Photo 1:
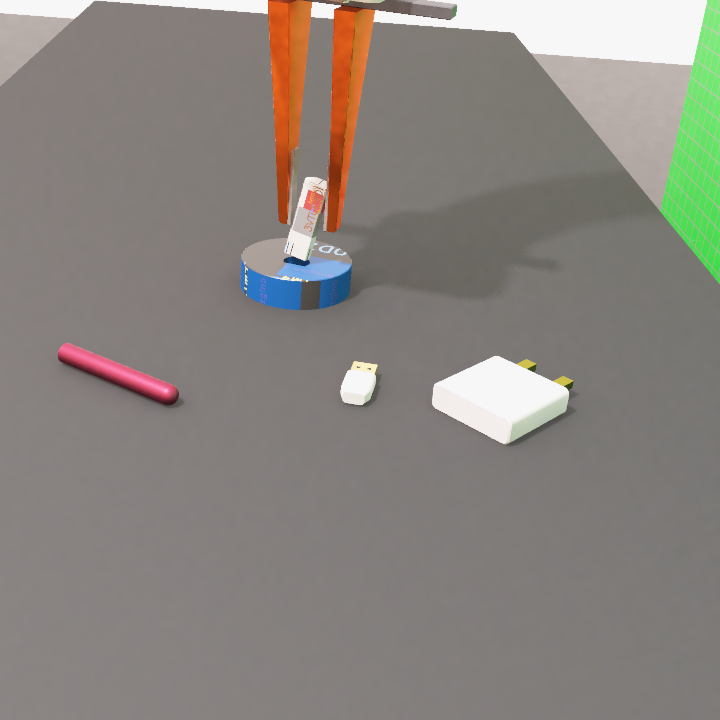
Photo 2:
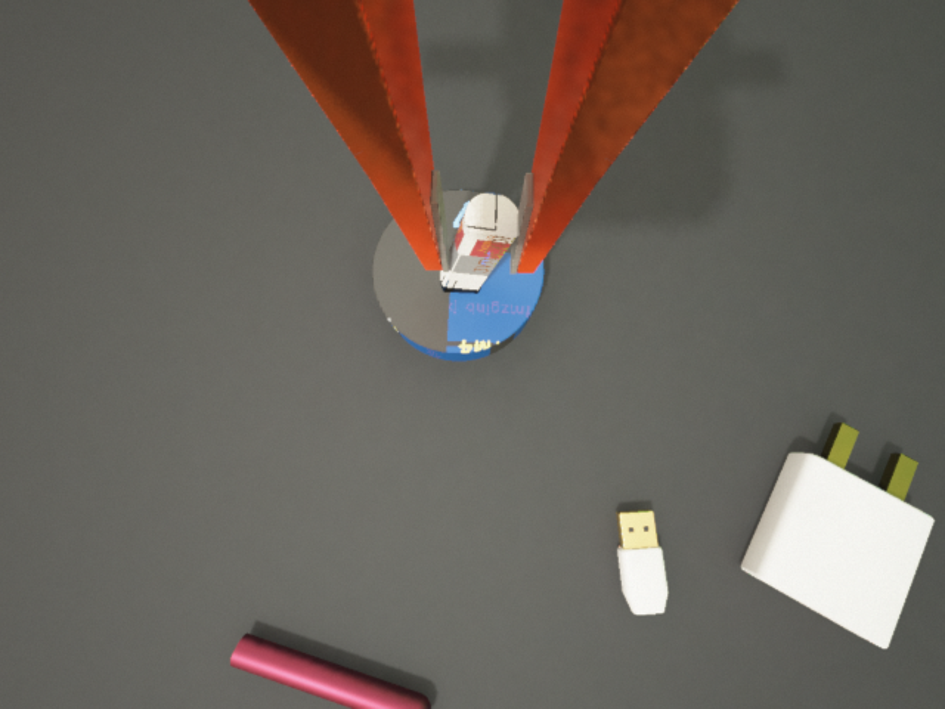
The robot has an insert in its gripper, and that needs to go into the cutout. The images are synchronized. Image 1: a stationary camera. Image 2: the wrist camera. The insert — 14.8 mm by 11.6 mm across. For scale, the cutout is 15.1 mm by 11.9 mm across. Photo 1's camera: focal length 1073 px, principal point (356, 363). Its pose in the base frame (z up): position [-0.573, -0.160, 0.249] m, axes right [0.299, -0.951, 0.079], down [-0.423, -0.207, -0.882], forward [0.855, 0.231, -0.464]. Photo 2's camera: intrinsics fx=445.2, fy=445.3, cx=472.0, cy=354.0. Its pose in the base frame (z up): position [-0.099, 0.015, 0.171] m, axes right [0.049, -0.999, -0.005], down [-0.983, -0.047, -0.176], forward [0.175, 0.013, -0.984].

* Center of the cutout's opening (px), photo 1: (296, 261)
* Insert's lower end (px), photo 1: (297, 254)
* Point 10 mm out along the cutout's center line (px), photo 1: (297, 245)
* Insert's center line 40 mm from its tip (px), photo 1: (316, 189)
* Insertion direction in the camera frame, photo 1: [-0.08, 0.88, 0.46]
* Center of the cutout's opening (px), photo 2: (461, 281)
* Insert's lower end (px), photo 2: (461, 276)
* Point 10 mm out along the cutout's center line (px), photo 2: (460, 271)
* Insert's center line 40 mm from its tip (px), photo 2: (489, 226)
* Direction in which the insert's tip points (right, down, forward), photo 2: [-0.21, 0.16, 0.96]
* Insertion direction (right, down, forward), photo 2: [0.00, 0.18, 0.98]
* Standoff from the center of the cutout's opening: 4.6 mm
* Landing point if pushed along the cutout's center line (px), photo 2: (461, 281)
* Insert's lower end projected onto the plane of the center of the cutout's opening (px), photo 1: (296, 261)

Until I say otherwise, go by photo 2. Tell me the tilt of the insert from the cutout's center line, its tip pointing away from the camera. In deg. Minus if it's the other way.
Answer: +1

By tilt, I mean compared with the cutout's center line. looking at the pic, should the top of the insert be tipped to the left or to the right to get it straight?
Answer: left

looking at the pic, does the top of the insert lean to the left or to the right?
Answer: right

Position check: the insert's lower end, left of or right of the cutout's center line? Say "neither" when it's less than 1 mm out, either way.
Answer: neither

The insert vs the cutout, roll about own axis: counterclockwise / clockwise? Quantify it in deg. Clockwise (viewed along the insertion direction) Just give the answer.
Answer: Counterclockwise, 1 deg
